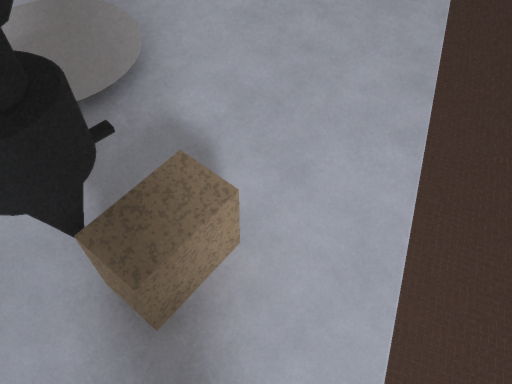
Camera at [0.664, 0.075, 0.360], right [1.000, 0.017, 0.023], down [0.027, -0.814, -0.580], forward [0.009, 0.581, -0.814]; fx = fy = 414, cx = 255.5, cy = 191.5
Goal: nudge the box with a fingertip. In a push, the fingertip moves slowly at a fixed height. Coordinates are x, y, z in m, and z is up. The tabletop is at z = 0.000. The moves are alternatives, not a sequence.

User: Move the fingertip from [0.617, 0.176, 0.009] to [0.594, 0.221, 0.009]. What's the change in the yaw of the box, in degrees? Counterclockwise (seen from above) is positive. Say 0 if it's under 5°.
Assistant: -7

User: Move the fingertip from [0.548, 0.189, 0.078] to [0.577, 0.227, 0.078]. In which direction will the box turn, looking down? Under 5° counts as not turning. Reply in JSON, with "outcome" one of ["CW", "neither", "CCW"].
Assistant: {"outcome": "neither"}
